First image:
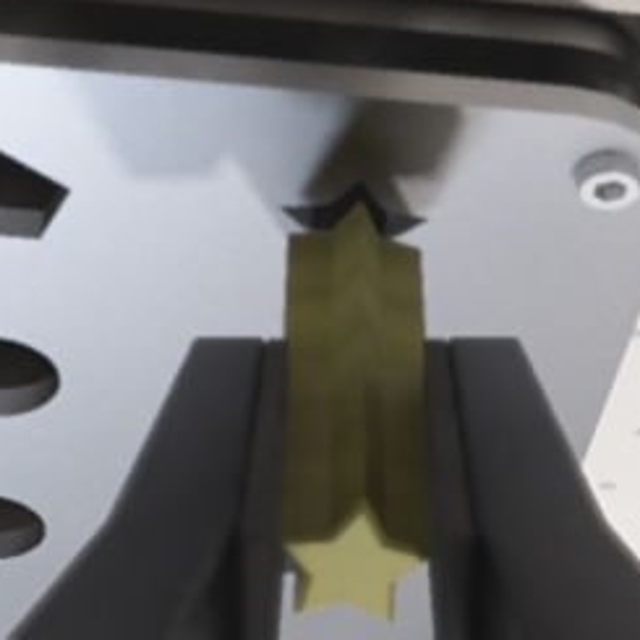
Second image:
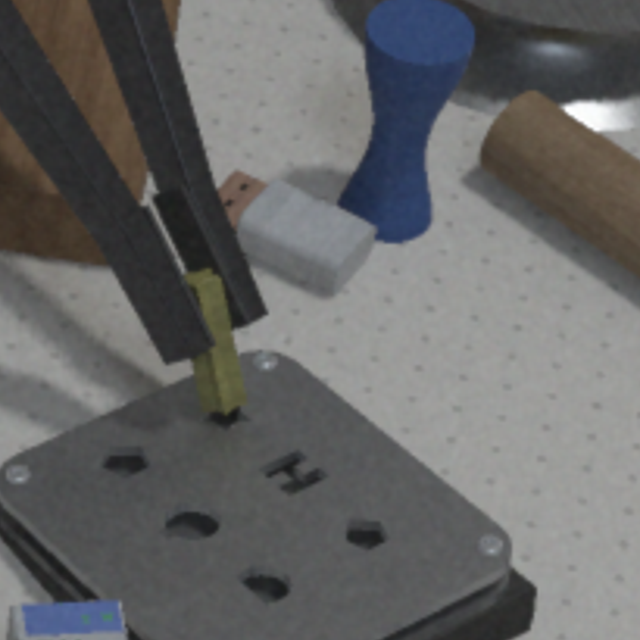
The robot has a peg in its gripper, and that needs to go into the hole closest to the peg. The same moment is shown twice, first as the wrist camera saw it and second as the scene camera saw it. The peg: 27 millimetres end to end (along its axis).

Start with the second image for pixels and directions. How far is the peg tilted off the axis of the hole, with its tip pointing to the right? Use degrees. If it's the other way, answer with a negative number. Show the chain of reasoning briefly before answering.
Tip at (225, 405)
20 mm back along its center line: (204, 311)
If it were straight, that would be at (227, 322)
The difference has a component of 23.5 px to the left
At about 5.38 px/mm, that's 23.5 / 5.38 = 4.4 mm
Its back end leans asin(4.4 / 20) = 13° that way, so its tip points to the right
Answer: +13
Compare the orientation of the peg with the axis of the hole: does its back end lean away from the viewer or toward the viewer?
away
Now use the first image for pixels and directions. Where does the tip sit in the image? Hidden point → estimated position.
(351, 255)
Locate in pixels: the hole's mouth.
(351, 228)
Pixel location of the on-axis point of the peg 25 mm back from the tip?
(352, 538)
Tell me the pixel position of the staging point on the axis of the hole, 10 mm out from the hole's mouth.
(350, 360)
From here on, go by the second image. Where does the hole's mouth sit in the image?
(225, 414)
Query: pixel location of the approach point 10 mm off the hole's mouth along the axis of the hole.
(226, 373)
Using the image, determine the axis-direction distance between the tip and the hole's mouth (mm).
2.2 mm
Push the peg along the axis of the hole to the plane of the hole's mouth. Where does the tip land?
(225, 414)
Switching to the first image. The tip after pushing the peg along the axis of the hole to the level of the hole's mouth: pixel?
(351, 228)
